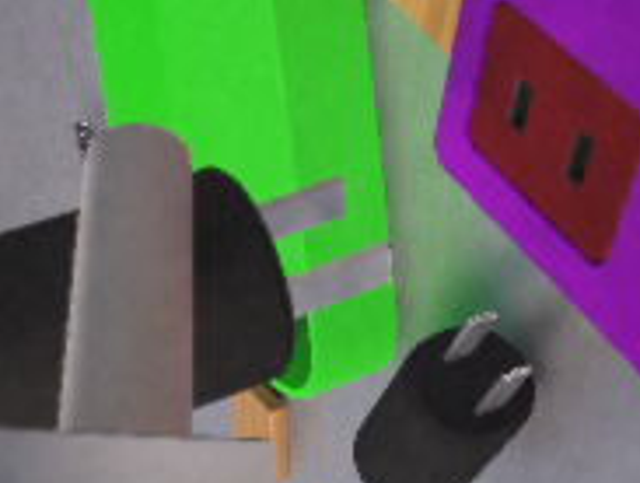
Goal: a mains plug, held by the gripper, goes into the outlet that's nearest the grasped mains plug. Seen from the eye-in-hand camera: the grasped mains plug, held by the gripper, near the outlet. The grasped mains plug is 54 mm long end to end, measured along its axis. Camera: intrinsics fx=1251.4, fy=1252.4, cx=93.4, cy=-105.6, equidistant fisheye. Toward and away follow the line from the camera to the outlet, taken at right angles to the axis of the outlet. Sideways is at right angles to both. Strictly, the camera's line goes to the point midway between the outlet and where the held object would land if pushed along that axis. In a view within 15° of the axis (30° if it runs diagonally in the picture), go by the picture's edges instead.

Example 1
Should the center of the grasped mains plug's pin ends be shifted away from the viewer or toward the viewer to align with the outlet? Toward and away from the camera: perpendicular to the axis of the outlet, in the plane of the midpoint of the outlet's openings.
toward
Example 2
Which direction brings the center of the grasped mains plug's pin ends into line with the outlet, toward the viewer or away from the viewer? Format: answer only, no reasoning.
toward
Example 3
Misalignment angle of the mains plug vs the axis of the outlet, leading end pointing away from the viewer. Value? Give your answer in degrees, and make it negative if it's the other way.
-9
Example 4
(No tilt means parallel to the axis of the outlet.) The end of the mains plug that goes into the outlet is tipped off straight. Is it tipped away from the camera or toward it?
toward
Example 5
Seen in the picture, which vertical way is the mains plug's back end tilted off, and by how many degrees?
Down, 2°
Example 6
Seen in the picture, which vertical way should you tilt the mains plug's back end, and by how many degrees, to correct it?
Up, 2°
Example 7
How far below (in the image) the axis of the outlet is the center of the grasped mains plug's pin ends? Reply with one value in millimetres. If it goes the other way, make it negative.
3.5
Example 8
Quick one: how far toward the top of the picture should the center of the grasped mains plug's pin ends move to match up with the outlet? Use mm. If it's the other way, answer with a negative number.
3.5
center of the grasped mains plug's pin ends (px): (366, 226)
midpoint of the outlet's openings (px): (548, 132)
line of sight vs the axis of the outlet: 53 deg
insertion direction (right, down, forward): [0.92, -0.18, 0.34]
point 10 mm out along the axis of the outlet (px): (491, 153)
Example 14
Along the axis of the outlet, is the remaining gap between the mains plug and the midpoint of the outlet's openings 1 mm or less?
no
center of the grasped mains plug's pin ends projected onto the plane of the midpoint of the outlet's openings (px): (538, 163)
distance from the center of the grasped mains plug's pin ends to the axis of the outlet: 5.8 mm
